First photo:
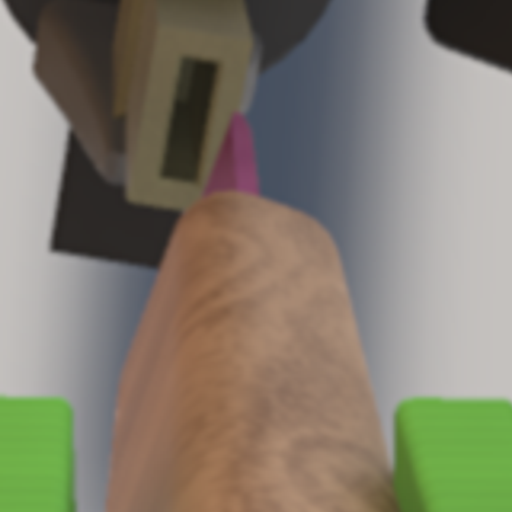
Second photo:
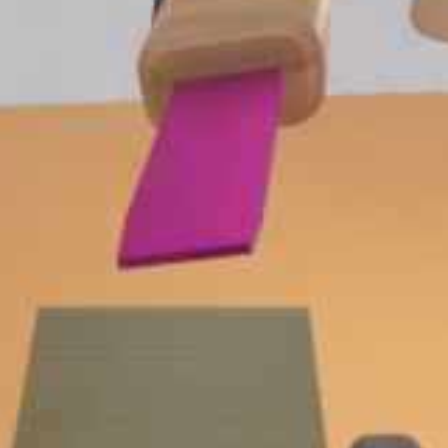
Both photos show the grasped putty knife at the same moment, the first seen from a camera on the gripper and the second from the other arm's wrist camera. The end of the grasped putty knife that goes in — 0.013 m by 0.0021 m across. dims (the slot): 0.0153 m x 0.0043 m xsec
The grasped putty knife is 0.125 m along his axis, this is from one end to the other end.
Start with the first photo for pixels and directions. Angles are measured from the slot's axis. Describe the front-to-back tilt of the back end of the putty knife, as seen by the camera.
Leaning toward the camera
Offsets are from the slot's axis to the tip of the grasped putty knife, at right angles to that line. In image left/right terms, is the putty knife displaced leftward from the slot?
No
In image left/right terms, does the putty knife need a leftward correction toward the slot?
Yes
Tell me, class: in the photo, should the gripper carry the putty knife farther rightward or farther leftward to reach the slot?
It should carry it farther leftward.
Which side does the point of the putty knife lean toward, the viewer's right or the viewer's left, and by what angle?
The viewer's right, 1.5°
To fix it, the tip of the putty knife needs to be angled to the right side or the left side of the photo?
It needs to be angled to the left side.
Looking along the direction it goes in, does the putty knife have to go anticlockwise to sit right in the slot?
Yes
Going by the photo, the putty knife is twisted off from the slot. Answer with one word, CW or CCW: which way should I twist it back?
CCW
